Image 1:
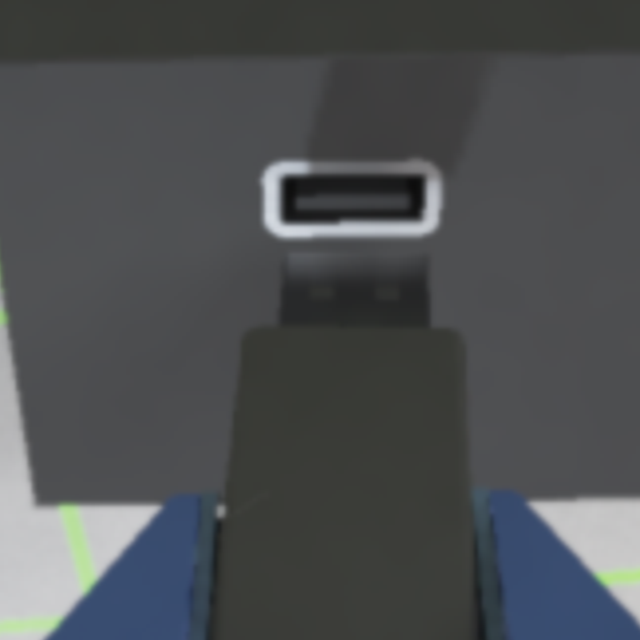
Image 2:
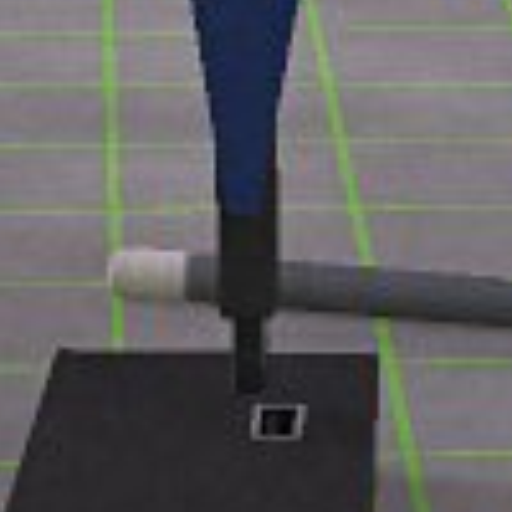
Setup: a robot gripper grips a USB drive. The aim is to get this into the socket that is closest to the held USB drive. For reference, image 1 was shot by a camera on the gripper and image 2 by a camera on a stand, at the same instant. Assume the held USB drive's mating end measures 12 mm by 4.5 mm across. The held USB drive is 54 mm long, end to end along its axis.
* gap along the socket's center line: 6 mm
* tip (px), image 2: [251, 383]
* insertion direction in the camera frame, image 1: [0.00, -0.60, 0.80]
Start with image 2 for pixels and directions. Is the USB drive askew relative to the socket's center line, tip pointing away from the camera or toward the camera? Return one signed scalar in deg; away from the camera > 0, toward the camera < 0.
-2.0
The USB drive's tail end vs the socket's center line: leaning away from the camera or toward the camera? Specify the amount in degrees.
away, 2.0°
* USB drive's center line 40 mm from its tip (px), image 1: [345, 630]
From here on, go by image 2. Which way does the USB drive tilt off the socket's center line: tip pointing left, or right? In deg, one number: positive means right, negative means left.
1.1
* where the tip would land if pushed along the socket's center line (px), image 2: [251, 421]
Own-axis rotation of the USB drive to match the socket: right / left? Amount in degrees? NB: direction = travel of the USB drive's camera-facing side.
0.0°
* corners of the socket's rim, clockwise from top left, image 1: [277, 174], [426, 172], [425, 222], [279, 224]
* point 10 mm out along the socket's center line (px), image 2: [277, 355]
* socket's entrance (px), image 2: [277, 420]
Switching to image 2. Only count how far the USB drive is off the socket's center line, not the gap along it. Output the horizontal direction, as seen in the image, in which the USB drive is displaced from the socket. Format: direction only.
left
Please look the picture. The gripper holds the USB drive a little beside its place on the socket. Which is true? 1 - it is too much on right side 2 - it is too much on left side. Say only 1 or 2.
2
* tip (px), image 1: [356, 273]
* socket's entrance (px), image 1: [352, 198]
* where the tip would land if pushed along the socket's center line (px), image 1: [355, 235]
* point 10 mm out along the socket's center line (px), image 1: [353, 265]
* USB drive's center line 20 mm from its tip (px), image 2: [248, 250]
